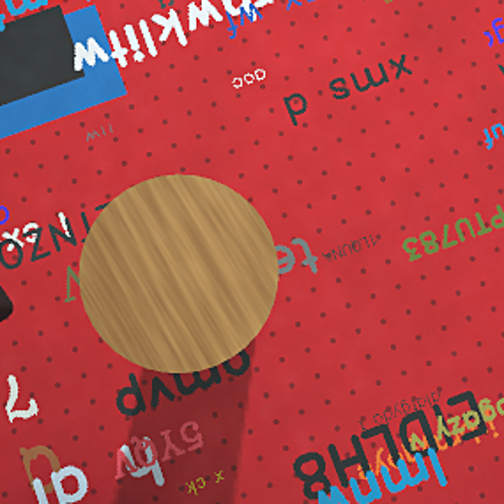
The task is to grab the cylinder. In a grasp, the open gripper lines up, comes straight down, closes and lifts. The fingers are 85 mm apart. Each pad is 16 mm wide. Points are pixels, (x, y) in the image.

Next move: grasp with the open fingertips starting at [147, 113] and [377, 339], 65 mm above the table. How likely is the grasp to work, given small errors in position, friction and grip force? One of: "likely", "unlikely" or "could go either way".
unlikely
